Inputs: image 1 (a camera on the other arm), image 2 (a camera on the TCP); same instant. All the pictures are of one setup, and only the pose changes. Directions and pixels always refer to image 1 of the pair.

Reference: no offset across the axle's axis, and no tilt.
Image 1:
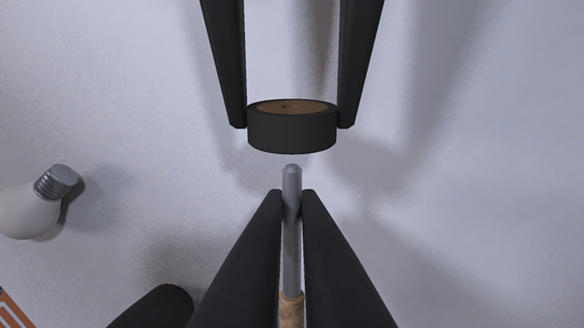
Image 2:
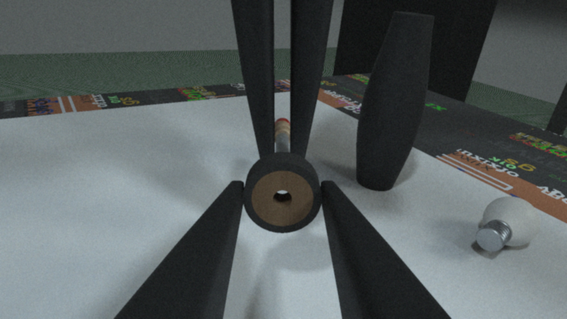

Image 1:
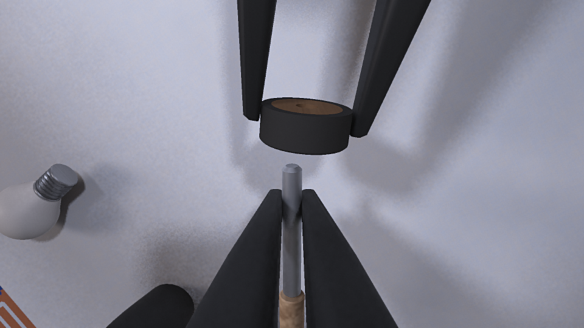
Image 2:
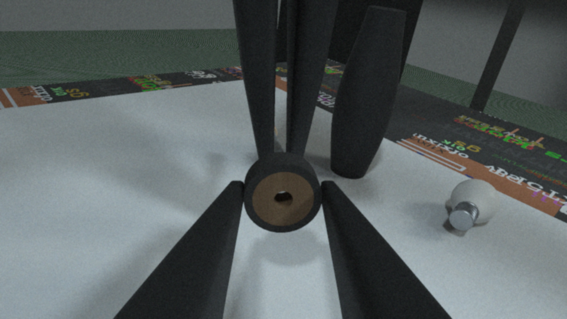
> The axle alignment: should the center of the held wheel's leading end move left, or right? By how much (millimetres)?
left, 5 mm
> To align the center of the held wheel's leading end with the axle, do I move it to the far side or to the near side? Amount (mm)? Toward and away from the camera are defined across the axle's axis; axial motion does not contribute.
far side, 1 mm
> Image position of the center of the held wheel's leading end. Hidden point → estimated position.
(303, 141)
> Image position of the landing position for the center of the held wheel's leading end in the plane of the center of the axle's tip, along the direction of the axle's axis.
(303, 166)
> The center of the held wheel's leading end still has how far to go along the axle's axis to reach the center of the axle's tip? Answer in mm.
11 mm
